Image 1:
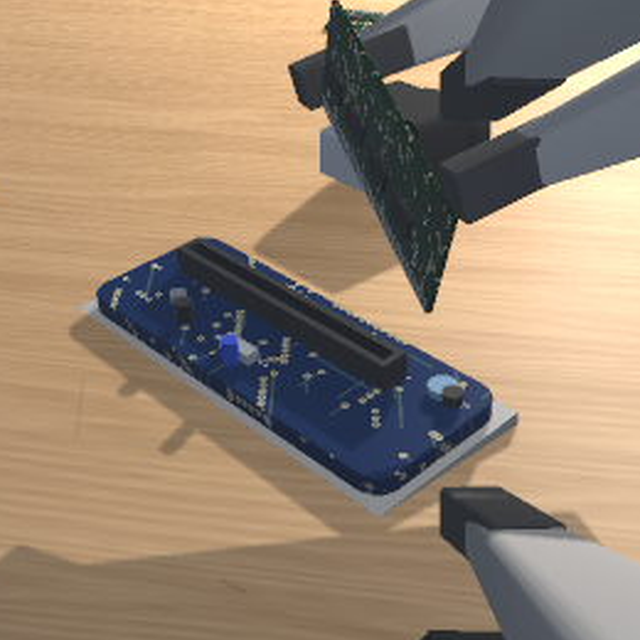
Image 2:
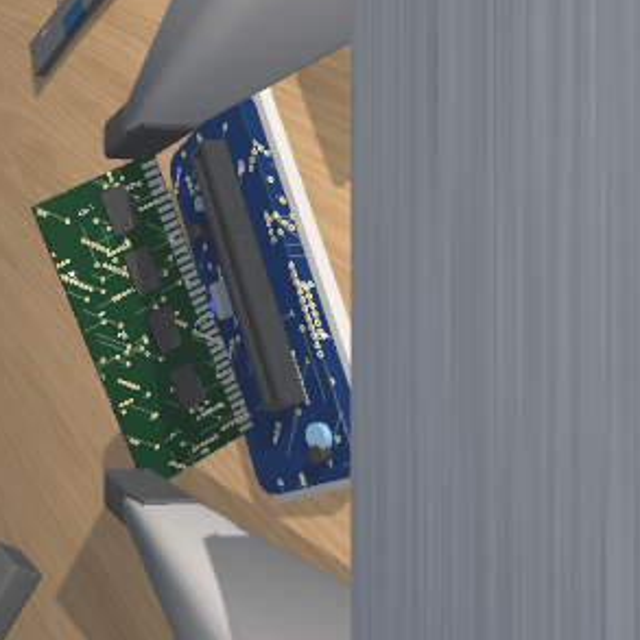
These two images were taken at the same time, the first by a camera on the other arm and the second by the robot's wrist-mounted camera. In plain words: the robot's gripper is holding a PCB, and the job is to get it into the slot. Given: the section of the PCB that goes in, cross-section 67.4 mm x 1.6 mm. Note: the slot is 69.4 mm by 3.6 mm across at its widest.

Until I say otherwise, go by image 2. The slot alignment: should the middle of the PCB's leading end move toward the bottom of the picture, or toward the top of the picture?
Up
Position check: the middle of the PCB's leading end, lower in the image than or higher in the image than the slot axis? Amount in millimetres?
Lower, 5.1 mm
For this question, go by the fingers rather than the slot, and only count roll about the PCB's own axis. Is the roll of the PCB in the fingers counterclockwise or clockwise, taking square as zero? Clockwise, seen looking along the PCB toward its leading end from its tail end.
Clockwise
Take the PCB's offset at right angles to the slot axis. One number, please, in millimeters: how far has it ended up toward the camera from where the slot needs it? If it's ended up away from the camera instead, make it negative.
+21.5 mm
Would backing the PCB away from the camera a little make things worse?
No
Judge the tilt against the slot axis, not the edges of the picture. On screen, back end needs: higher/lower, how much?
Higher, 20.1°
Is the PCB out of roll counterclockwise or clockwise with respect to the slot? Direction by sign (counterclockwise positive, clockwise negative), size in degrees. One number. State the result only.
-24.0
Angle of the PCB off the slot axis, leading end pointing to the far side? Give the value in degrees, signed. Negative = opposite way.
-1.0
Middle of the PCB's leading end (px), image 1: [371, 199]
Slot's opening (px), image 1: [282, 295]
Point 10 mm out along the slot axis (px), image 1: [279, 259]
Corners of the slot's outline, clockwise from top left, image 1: [186, 247], [197, 242], [394, 352], [383, 359]
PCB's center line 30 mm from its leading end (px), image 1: [389, 100]
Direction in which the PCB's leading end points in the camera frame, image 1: [-0.08, 0.60, 0.80]
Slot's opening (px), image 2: [232, 270]
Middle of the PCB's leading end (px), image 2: [204, 294]
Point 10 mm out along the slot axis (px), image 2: [198, 273]
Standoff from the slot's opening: 22.7 mm
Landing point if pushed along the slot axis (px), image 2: [289, 286]
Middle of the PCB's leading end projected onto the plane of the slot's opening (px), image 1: [373, 282]
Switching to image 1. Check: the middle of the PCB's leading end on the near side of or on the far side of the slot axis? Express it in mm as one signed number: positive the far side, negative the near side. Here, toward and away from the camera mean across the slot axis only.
3.8
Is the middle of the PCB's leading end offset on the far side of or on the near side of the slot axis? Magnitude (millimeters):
Far side, 3.8 mm
